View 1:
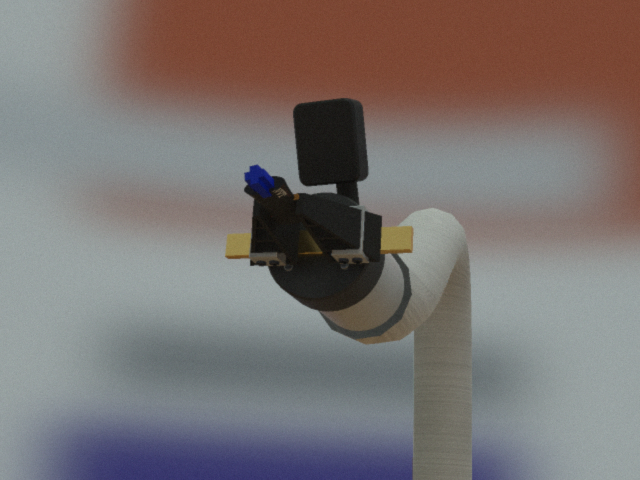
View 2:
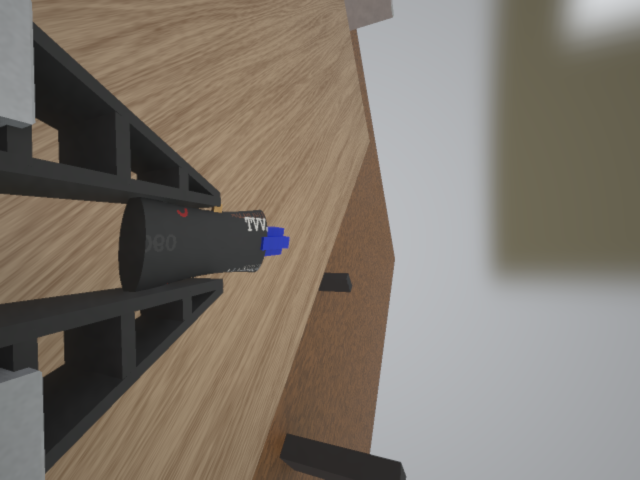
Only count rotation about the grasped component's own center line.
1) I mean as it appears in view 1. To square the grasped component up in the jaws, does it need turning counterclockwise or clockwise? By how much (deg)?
10° clockwise

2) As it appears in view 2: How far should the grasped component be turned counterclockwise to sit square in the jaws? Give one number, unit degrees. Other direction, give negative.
10
